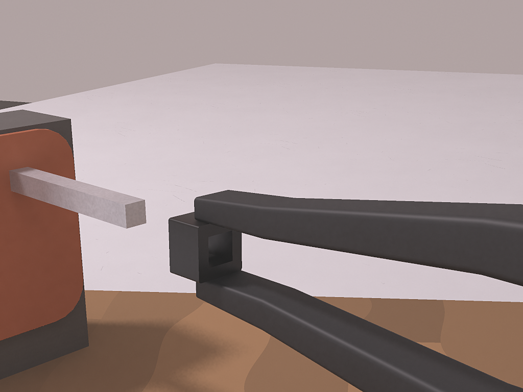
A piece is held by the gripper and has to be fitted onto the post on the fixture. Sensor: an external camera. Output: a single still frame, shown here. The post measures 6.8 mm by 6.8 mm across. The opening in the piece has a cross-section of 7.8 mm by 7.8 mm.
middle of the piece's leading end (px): (190, 239)
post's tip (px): (135, 214)
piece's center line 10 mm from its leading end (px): (217, 248)
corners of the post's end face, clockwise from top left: (125, 204), (145, 199), (146, 223), (126, 228)
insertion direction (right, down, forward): [-0.71, -0.17, 0.68]
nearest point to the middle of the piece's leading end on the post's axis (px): (200, 233)
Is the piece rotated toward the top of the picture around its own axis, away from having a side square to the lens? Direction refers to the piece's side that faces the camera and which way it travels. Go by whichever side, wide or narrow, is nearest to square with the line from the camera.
no
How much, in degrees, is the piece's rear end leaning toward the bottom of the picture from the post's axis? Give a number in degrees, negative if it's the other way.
-0.1
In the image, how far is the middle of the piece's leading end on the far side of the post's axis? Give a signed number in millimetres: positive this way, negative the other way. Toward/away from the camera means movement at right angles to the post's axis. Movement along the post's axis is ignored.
-3
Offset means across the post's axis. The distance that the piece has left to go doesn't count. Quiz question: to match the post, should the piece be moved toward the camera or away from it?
Away from it
